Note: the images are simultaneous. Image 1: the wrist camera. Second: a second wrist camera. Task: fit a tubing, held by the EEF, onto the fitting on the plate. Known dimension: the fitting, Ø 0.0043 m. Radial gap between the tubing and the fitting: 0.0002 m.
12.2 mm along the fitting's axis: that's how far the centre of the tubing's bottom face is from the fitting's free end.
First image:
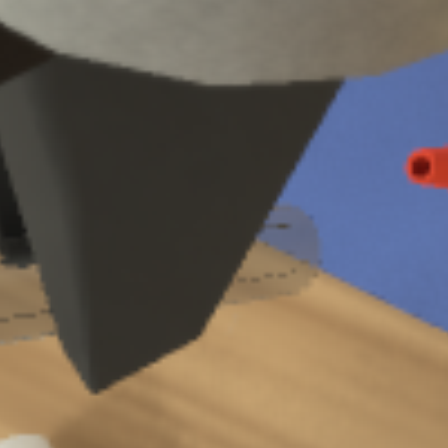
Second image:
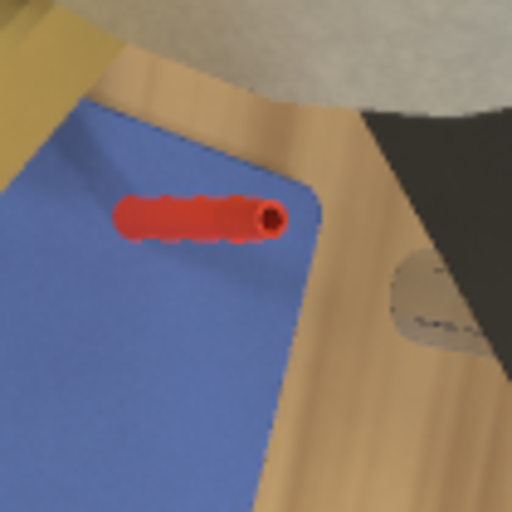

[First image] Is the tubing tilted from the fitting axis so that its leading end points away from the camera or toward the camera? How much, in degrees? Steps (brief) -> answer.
If it were straight, the tubing would be seen about 35° from end-on
It's seen about 40° from end-on
Its back end leans 40 - 35 = 5° away from the camera, so its leading end points toward the camera
Answer: 5 deg toward
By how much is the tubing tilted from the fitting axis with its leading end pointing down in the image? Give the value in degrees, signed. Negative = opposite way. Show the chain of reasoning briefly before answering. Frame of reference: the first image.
Leading end at (287, 249)
30 mm back along its center line: (64, 282)
If it were straight, that would be at (84, 253)
The difference has a component of 29.1 px down in the image
At about 11.98 px/mm, that's 29.1 / 11.98 = 2.4 mm
Its back end leans asin(2.4 / 30) = 5° that way, so its leading end points up in the image
Answer: -5
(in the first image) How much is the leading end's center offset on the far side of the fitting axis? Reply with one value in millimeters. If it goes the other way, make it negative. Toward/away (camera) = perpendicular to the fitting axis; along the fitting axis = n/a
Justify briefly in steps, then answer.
The first image: leading end at (287, 249), fitting at (420, 166)
The second image: leading end at (425, 296), fitting at (271, 219)
Let g be the gap along the axis, d the offset away from the first image's camera, and s the offset downward in the first image
s ≈ 7.8 mm
In the first image it looks 12.0 mm out along the axis: 0.52 g + 0.85 d - 0.03 s = 12.0
In the second image it looks 6.4 mm across the axis (down is positive): 1.0 d - 0.06 s = 6.4
Solving: g = 12.3 mm, d = 6.9 mm
Answer: 6.9
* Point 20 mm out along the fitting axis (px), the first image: (303, 162)
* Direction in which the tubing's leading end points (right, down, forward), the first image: [0.70, -0.23, 0.67]
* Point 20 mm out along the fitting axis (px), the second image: (394, 220)
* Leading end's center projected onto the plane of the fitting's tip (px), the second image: (351, 292)
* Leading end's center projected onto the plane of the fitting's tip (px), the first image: (357, 247)
